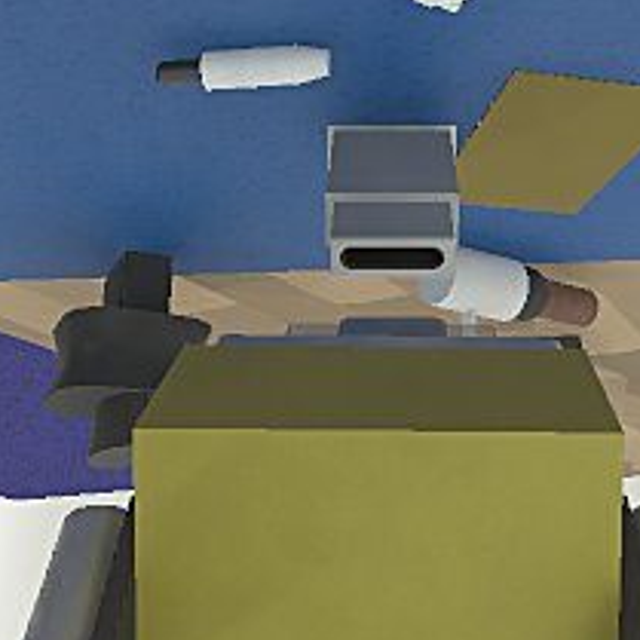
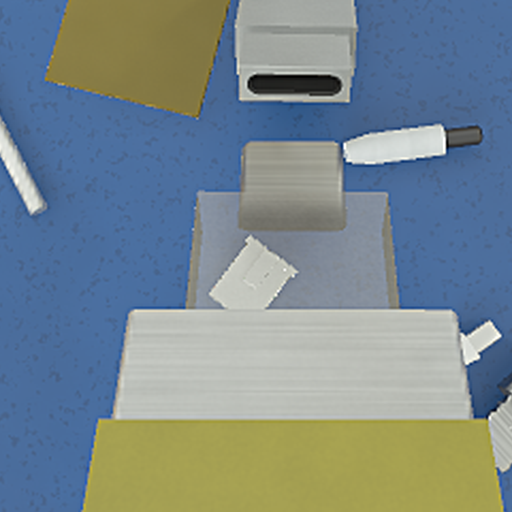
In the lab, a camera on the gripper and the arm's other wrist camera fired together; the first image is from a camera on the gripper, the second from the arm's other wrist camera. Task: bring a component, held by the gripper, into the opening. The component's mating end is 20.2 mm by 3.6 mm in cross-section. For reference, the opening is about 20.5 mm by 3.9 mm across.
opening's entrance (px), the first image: (392, 258)
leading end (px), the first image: (392, 326)
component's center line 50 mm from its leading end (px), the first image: (386, 433)
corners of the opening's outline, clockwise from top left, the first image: (343, 249), (440, 249), (440, 266), (344, 266)
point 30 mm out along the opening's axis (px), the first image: (392, 333)
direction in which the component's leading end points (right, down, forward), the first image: [0.00, -0.10, 1.00]
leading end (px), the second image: (292, 147)
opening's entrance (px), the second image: (294, 84)
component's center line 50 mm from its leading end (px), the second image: (292, 366)
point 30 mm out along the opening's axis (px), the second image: (292, 154)
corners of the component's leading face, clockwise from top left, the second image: (245, 141), (339, 141), (338, 154), (246, 153)
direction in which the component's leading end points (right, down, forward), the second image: [-0.01, -0.76, 0.65]
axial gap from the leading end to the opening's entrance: 28 mm
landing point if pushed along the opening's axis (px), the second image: (294, 85)
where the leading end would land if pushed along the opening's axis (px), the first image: (392, 257)

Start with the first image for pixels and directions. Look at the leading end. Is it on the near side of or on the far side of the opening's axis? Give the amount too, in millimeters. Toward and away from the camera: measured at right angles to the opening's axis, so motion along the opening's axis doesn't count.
0 mm

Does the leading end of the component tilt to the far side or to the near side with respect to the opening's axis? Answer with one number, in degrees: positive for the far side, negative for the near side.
13.1

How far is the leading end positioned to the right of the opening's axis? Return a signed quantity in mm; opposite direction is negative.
0

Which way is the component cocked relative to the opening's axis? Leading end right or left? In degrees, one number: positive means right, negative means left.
1.0

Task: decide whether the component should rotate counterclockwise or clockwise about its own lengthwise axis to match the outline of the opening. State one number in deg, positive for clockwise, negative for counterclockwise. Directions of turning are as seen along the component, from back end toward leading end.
0.0
